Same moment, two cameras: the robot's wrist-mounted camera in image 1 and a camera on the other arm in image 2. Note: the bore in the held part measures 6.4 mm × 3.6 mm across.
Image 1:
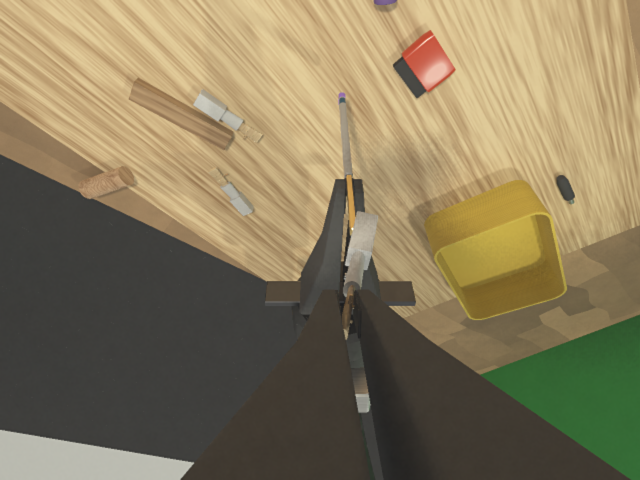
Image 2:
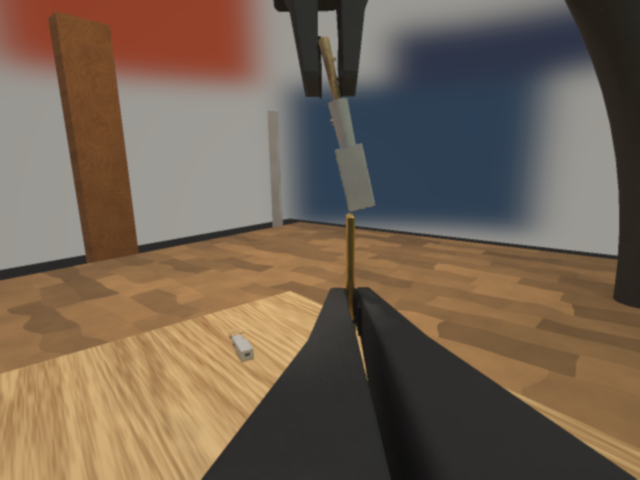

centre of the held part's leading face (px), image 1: [365, 222]
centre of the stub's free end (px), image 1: [353, 233]
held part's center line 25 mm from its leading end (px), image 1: [357, 261]
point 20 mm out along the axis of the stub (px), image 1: [355, 264]
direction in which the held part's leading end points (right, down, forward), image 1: [0.22, -0.72, 0.66]
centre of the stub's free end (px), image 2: [350, 214]
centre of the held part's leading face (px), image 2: [361, 206]
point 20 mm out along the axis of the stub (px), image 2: [350, 160]
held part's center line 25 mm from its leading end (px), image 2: [347, 143]
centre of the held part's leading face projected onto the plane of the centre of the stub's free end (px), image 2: [361, 209]
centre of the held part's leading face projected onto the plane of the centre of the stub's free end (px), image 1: [365, 220]
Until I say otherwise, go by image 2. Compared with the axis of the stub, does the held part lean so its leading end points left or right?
right
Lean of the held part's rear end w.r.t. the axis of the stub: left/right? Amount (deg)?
left, 13 deg
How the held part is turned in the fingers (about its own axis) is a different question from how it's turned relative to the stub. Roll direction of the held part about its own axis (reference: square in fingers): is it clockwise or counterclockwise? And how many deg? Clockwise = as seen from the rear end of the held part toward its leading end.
clockwise, 4 deg
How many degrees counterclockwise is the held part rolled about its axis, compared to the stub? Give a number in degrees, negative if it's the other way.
-3
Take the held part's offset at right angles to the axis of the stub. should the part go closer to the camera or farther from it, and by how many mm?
closer to the camera, 9.9 mm
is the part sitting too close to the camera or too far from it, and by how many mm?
too far from the camera, 9.9 mm
